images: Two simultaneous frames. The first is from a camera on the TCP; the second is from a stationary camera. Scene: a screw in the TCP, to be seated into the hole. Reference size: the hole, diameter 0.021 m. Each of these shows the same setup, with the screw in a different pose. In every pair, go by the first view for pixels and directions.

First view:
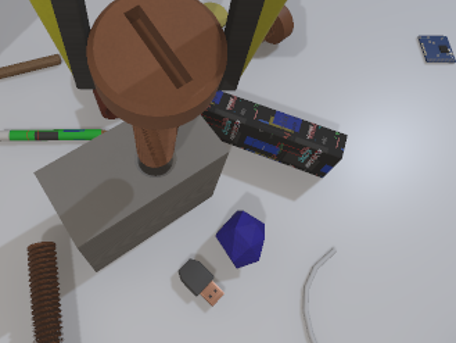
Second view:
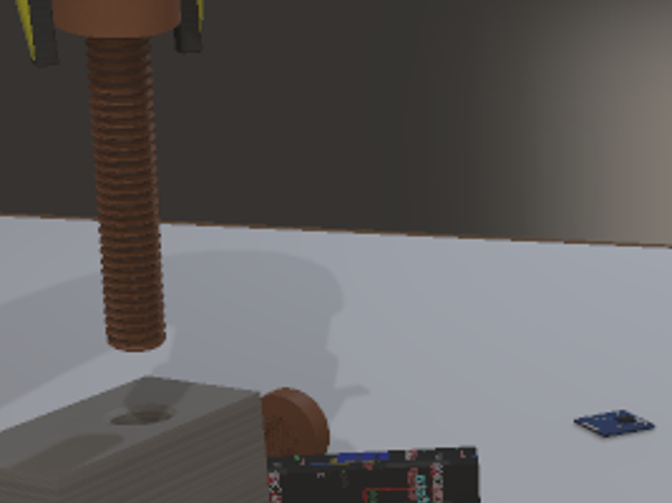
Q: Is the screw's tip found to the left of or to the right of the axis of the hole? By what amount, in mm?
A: 0.2 mm left
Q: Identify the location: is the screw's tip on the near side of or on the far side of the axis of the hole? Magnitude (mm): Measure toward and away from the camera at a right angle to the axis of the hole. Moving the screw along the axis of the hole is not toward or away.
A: 6.7 mm to the near side

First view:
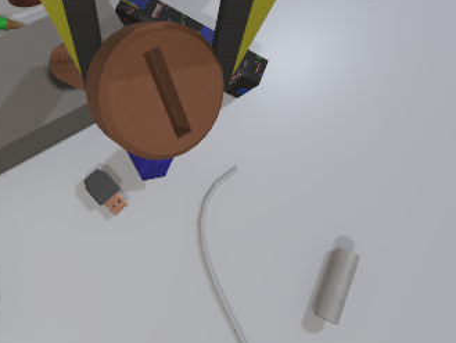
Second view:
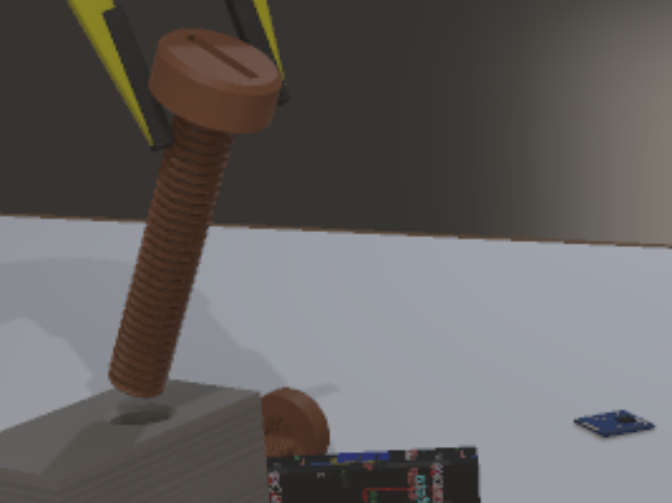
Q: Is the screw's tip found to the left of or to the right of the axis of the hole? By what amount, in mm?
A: 0.2 mm left
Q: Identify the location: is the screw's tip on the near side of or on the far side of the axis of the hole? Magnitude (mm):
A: 0.2 mm to the far side

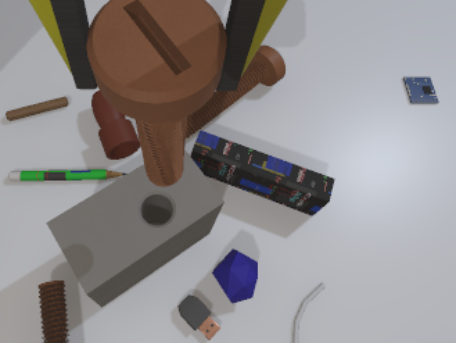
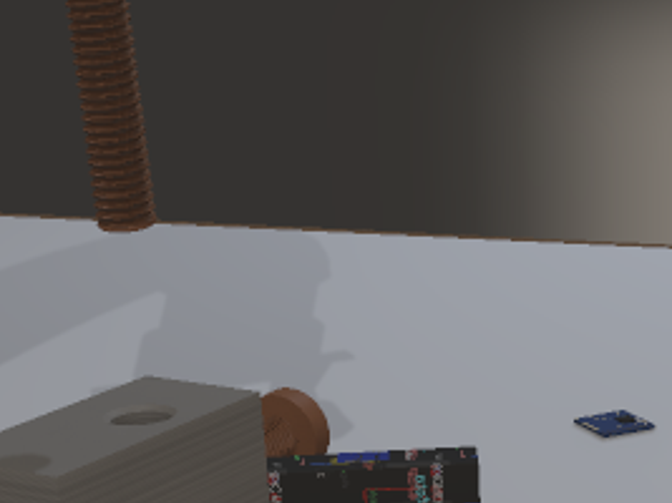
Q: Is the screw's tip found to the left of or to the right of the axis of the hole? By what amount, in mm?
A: 3.4 mm right
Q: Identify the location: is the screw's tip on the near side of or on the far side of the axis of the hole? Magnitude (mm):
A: 2.1 mm to the far side

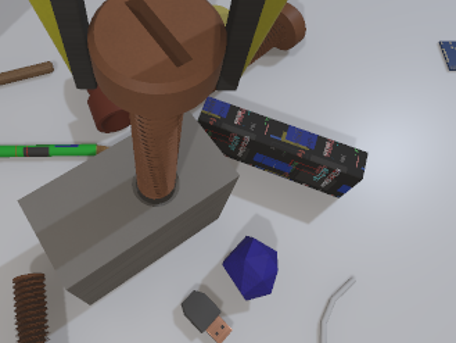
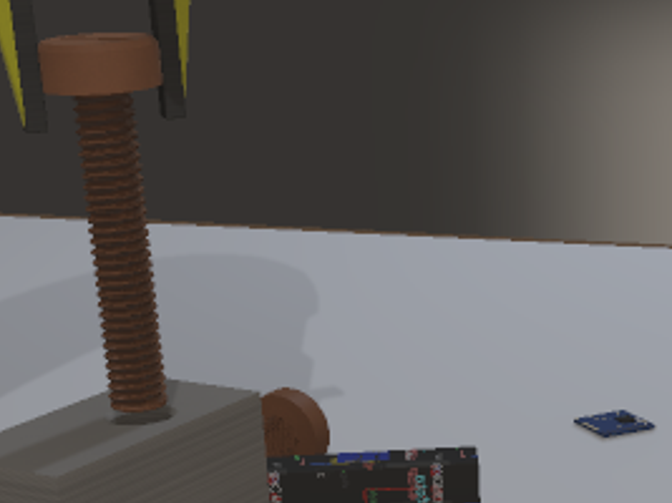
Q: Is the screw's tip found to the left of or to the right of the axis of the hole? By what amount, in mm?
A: 0.0 mm
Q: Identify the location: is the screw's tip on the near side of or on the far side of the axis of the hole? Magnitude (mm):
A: 0.0 mm
